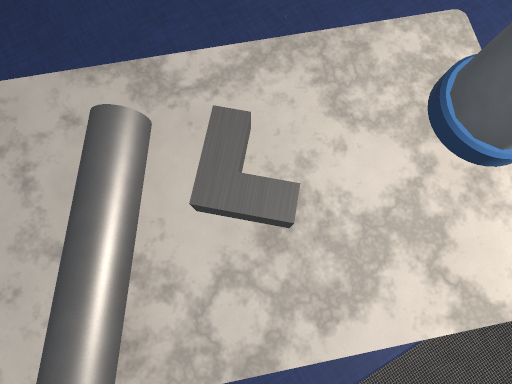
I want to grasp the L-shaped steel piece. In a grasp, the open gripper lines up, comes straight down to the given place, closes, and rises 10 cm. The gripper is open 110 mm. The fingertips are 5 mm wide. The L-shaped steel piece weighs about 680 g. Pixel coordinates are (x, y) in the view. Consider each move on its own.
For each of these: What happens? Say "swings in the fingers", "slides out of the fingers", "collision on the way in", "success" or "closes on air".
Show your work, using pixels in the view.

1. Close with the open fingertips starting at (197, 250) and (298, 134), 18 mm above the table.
Way in: clear.
The fingers overlap it by 9 mm from their tips.
Width at the pads: 34 mm
Once gripped, the pads press on it about 30° from head-on.
Weight: about 680 g
Center of mass: (238, 176), 19 mm horizontally from the middle of where it's gripped
That's more twist than the pads can resist.
Answer: swings in the fingers

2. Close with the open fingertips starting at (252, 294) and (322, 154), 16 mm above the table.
Way in: clear.
The fingers overlap it by 11 mm from their tips.
They meet a corner or a slope.
That's too steep for friction to hold.
Answer: slides out of the fingers
